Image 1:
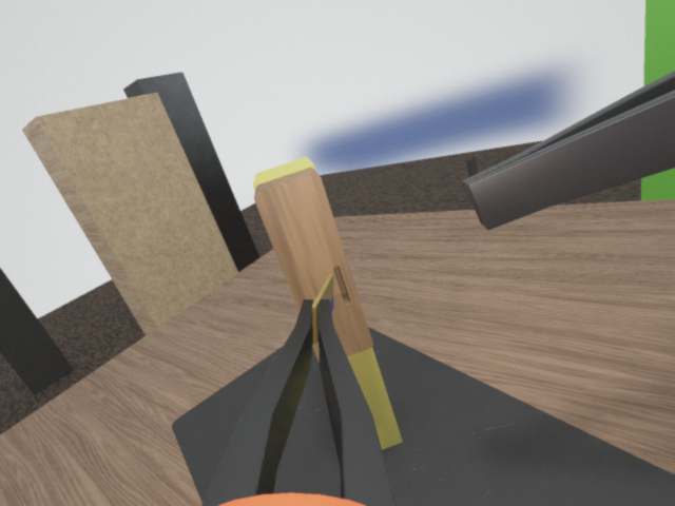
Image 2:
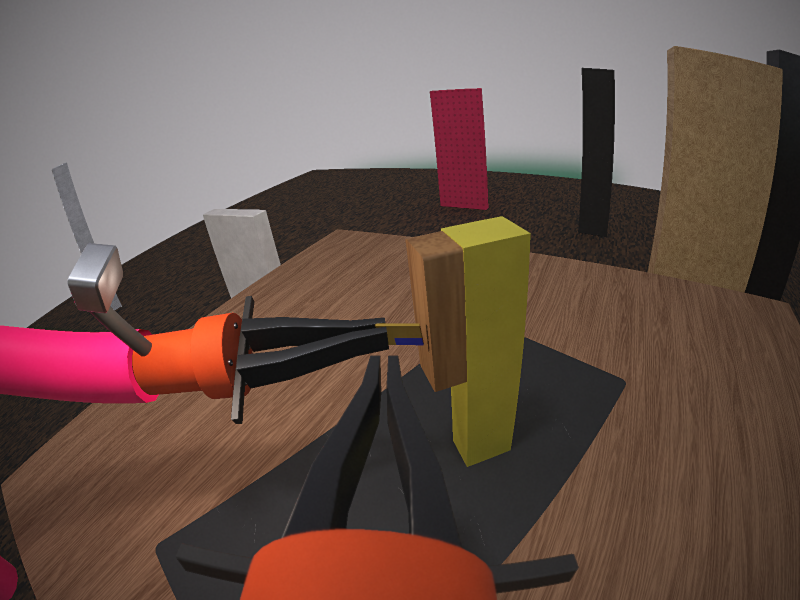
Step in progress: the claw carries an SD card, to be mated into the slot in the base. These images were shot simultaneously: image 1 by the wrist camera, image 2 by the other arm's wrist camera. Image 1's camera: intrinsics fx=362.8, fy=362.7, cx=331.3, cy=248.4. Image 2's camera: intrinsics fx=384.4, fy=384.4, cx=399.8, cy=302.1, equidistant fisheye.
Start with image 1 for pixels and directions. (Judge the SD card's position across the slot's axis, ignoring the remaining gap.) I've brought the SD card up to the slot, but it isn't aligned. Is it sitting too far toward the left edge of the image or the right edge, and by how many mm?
The left edge, 7 mm
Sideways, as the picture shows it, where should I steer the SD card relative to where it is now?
Further right
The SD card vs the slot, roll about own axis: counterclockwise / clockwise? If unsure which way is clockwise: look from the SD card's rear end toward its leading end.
clockwise
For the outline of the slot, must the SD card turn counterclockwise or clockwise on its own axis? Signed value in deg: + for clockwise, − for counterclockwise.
-17
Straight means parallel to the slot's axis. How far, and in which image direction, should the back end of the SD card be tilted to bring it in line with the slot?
26° to the right
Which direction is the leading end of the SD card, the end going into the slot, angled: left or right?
right
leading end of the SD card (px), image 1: x=331, y=291
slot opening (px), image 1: x=342, y=285
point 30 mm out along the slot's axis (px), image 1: x=353, y=310
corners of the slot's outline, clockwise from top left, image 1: x=332, y=268, x=338, y=265, x=350, y=302, x=345, y=304
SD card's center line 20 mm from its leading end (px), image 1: x=321, y=311
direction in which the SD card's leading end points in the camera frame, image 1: [0.27, -0.45, 0.85]
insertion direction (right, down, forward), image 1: [-0.16, -0.33, 0.93]
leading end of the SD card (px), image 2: x=421, y=334
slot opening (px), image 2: x=427, y=339
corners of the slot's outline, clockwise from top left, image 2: x=425, y=323, x=427, y=326, x=429, y=354, x=428, y=351
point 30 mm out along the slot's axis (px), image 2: x=387, y=350
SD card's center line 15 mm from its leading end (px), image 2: x=401, y=334
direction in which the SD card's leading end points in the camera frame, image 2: [0.98, -0.01, -0.21]
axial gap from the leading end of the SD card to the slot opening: 0.002 m
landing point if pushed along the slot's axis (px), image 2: x=424, y=334
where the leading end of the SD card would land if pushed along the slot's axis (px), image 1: x=331, y=289
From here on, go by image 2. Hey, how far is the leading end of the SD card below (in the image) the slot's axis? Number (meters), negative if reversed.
-0.004
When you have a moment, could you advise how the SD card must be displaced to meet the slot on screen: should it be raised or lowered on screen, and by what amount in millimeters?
Lowered, 4 mm
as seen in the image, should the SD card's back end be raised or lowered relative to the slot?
it should be lowered.
